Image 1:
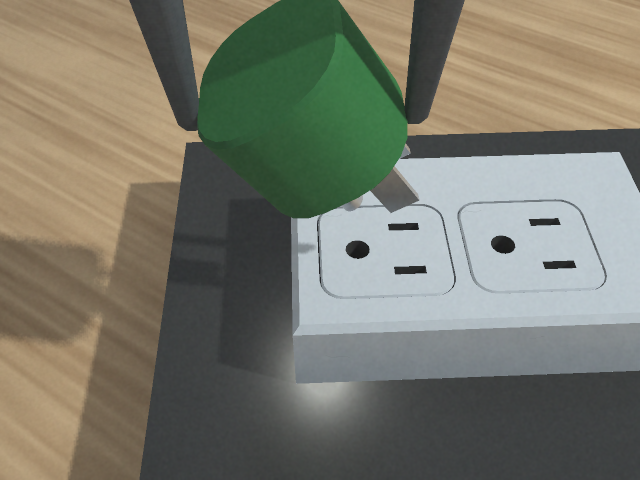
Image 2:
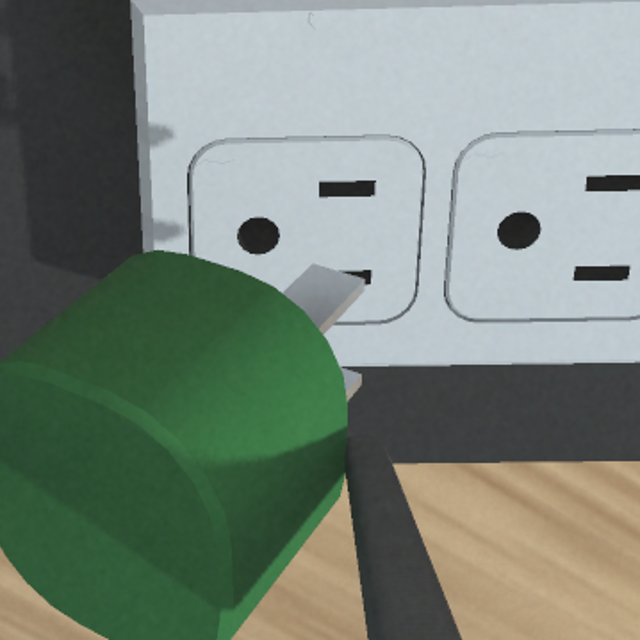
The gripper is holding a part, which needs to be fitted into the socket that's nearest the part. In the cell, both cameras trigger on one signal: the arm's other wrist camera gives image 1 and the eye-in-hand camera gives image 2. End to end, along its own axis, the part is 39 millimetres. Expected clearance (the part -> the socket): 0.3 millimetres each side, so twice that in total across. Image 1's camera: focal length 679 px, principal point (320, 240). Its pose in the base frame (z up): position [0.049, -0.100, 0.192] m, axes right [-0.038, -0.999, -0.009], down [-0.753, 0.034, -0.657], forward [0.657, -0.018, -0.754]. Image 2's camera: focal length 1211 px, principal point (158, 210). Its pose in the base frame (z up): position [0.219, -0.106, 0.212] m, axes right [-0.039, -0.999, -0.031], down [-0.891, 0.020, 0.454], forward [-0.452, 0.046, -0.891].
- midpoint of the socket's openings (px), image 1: (383, 248)
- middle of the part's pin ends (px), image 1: (379, 191)
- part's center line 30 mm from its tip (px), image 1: (294, 97)
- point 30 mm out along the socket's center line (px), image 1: (393, 146)
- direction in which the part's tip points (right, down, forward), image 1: [0.55, 0.49, 0.68]
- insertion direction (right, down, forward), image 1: [0.01, 0.66, 0.75]
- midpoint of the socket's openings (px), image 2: (304, 235)
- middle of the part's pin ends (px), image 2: (298, 310)
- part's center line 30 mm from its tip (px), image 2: (146, 465)
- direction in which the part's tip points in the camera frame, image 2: [0.57, -0.44, 0.70]
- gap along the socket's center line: 18 mm
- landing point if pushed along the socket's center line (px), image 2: (288, 235)
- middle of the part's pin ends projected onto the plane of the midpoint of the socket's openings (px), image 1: (374, 248)

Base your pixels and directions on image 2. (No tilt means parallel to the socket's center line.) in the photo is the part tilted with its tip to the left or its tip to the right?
right

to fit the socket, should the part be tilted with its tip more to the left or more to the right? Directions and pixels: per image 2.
left

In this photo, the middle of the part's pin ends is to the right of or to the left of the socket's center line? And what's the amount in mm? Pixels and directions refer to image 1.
left, 2 mm

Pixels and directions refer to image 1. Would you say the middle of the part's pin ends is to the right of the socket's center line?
no
